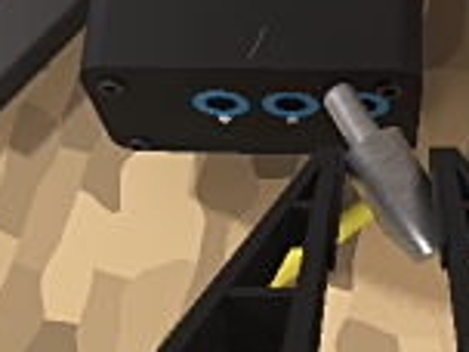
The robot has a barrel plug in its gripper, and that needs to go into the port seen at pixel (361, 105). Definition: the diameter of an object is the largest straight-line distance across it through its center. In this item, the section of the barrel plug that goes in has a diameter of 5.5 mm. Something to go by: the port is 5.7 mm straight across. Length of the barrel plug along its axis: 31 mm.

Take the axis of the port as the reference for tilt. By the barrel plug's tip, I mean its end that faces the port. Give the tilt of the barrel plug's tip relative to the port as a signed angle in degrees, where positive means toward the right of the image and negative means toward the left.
-31°
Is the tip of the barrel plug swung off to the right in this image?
No.
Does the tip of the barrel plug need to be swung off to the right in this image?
Yes.
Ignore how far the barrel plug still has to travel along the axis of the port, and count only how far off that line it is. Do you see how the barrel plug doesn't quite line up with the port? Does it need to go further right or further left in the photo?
It needs to go further right.
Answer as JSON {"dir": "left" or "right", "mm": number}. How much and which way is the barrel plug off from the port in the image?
{"dir": "left", "mm": 4}
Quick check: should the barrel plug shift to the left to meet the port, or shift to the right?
It should shift to the right.
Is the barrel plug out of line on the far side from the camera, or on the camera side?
On the camera side, 10 mm.
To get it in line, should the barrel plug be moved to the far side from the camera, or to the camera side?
To the far side from the camera, 10 mm.
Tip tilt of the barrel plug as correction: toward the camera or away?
As correction, the tip should be tilted 5° away from the camera.
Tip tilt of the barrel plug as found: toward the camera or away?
As found, the tip is tilted 5° toward the camera.
